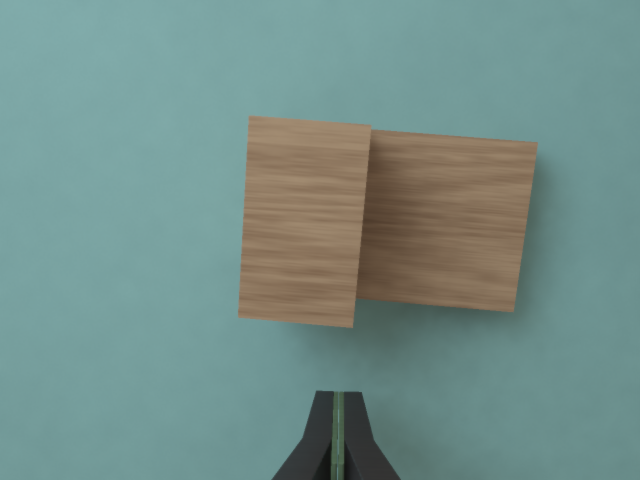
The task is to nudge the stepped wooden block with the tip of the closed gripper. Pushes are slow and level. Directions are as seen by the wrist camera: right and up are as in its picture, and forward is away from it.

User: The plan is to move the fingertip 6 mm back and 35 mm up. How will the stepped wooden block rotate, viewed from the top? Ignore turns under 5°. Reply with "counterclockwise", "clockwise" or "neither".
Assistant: neither
